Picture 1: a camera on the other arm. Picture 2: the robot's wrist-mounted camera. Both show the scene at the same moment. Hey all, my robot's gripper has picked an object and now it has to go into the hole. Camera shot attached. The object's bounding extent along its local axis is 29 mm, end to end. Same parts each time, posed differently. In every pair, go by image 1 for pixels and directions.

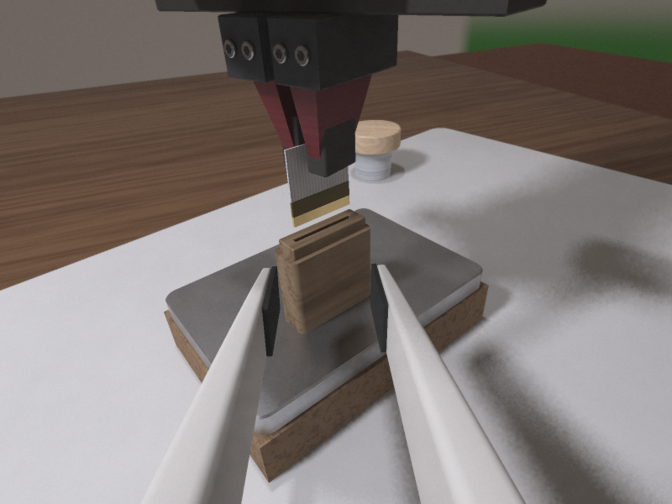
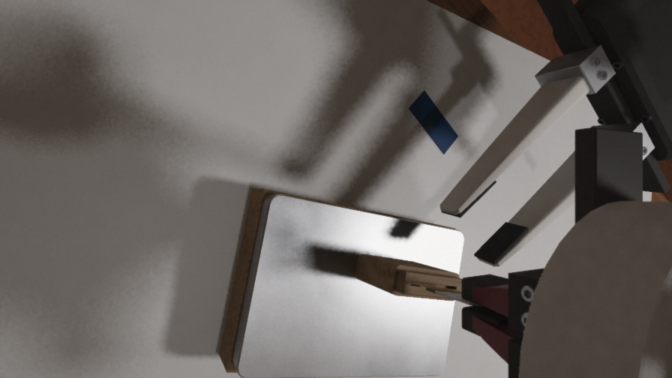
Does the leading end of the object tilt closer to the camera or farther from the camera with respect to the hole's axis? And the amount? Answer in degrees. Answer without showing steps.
0 degrees
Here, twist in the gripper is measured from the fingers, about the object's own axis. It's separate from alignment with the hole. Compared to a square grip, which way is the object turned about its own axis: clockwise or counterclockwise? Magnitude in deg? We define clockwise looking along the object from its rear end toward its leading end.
11 degrees clockwise
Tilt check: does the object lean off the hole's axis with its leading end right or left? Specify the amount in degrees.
0 degrees
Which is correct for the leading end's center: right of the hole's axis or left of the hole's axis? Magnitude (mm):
0.0 mm
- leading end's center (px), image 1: (322, 214)
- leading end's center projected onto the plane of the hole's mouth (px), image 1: (323, 227)

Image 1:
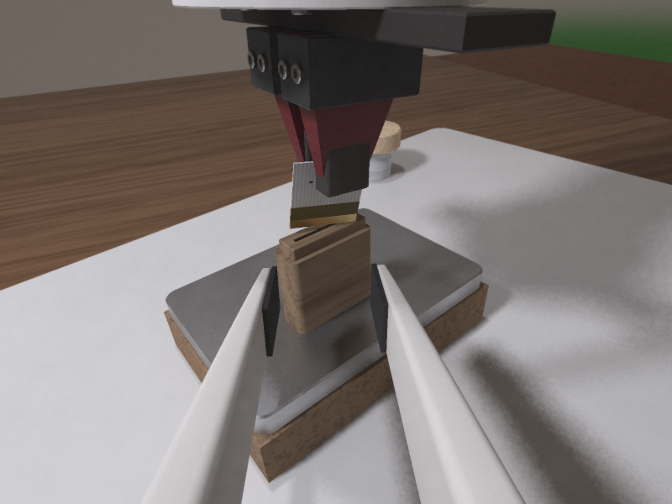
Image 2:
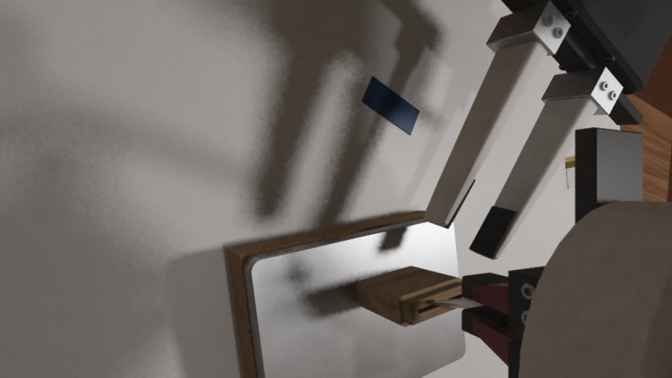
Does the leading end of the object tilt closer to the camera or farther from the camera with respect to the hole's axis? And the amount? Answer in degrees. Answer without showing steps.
13 degrees farther
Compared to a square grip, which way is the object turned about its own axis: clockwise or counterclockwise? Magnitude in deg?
14 degrees clockwise
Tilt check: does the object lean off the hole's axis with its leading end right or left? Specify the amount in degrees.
9 degrees left
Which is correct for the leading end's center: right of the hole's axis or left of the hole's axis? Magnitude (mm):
0.0 mm
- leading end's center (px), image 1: (323, 224)
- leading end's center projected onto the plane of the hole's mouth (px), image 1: (323, 227)

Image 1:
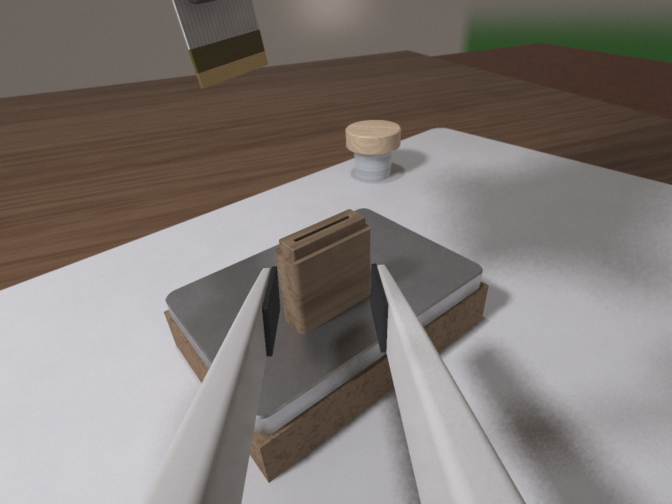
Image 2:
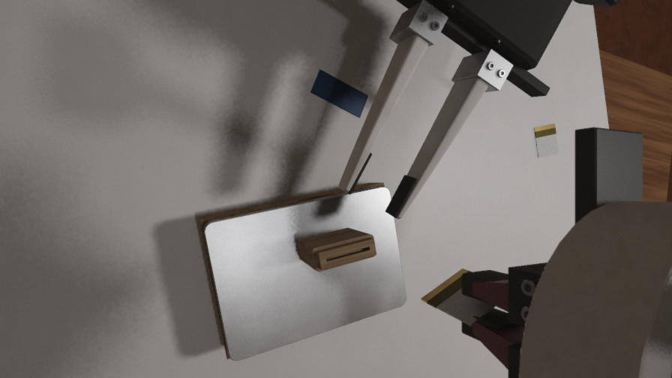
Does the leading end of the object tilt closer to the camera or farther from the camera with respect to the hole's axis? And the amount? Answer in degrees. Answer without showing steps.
1 degree closer
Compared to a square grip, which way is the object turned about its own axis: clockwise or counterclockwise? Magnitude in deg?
26 degrees counterclockwise
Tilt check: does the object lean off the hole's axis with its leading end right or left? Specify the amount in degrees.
7 degrees right
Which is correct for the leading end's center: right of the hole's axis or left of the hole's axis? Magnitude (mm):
22.8 mm left
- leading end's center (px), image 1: (236, 75)
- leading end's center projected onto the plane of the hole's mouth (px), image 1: (264, 238)

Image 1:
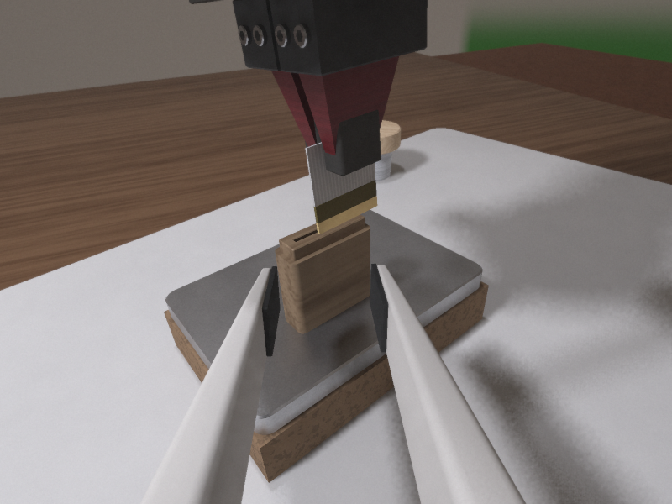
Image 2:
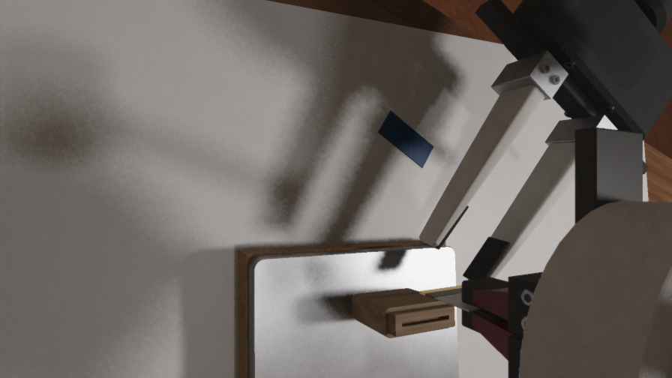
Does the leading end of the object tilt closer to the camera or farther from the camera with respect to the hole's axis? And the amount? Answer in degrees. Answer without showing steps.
1 degree closer
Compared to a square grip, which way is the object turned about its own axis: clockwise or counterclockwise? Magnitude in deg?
0 degrees
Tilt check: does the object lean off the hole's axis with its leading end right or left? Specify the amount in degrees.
3 degrees right
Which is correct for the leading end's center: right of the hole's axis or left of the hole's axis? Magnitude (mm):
9.4 mm right
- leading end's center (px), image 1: (348, 219)
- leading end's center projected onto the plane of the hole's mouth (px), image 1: (349, 246)
